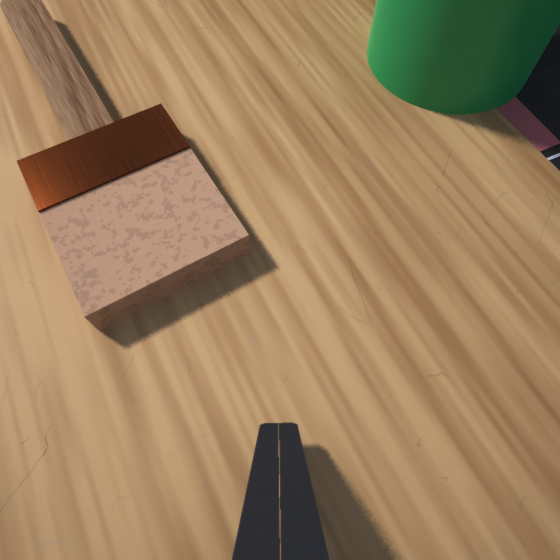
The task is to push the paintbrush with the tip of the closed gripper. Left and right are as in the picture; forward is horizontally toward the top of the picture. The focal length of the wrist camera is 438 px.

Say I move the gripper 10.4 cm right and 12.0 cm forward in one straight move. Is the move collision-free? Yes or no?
Yes

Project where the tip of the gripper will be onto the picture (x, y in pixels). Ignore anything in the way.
(535, 119)

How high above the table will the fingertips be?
0.7 cm
